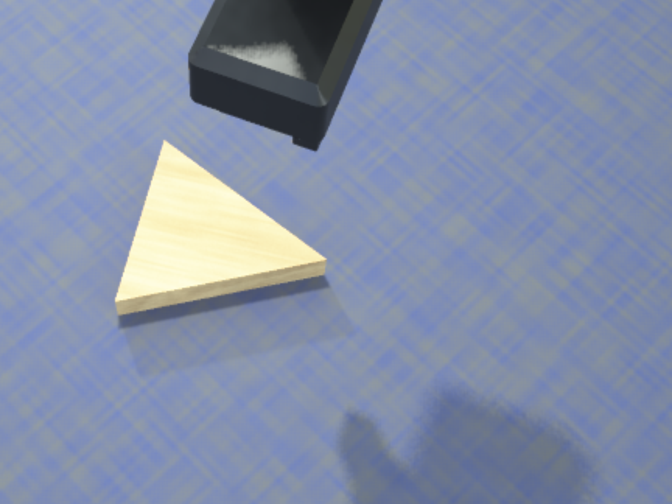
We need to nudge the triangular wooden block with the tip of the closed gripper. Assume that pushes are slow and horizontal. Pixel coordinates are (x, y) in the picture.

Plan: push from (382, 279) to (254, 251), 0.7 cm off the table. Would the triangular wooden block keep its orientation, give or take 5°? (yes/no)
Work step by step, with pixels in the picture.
In the picture, it goes mostly left.
The center of mass is at (202, 239).
The push's line passes through the center of mass.
Pushing left, through the center of mass, slides it with almost no turn.
Answer: yes
